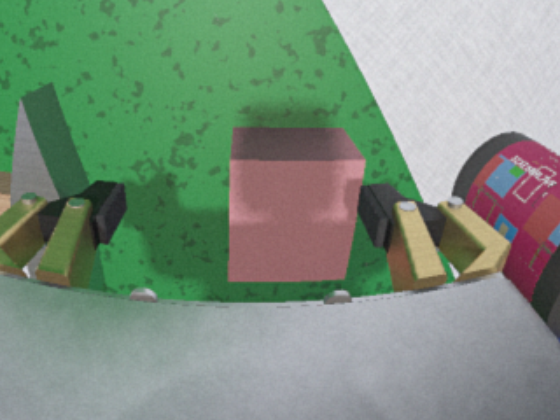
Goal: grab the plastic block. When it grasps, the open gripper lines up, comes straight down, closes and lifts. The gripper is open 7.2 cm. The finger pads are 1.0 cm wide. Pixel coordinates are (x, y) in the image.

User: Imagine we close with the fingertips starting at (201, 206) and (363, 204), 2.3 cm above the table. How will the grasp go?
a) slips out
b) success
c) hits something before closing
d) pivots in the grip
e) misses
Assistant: b
